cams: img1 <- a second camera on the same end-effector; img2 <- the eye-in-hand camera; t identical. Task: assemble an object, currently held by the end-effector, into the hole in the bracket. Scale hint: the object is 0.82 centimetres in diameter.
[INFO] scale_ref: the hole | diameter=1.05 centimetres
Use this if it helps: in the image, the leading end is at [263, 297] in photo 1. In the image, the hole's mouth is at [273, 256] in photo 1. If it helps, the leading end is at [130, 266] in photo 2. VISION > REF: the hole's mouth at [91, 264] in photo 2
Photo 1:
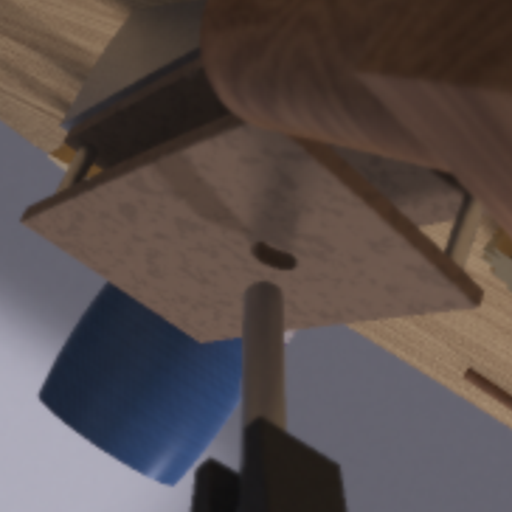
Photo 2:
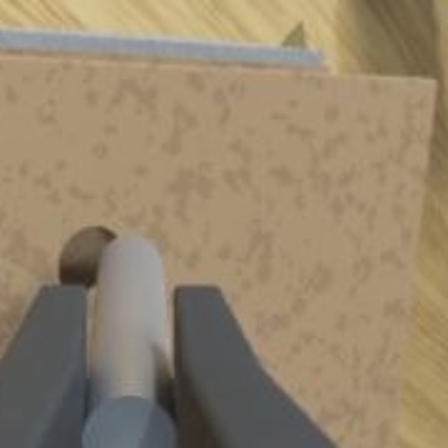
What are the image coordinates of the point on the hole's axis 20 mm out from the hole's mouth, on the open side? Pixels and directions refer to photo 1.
[238, 339]

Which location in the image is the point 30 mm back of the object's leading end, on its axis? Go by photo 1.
[263, 398]

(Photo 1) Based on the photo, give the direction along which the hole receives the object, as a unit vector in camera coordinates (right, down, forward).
[0.35, -0.91, 0.24]

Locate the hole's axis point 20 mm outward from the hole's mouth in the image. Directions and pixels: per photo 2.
[179, 296]

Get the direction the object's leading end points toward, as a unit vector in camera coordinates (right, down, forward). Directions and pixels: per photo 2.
[0.01, -0.23, 0.97]

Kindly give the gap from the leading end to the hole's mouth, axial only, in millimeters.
9 mm

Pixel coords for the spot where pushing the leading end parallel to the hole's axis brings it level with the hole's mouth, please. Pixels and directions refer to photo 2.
[92, 253]

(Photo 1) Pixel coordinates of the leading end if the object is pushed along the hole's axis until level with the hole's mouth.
[279, 260]

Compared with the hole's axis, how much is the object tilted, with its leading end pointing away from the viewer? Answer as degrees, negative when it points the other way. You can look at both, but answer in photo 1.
31.1

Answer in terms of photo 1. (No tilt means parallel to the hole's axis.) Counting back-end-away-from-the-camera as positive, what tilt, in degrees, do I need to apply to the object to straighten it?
31.1 degrees

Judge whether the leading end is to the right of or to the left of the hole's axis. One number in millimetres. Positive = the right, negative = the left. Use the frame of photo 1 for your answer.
1

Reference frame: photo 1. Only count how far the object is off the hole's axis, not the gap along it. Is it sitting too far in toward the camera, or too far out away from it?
Too far out away from it

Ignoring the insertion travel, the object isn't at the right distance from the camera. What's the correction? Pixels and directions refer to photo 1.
Bring it closer to the camera.

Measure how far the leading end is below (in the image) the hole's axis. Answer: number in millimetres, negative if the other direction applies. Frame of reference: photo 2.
-1

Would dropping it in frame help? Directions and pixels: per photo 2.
Yes
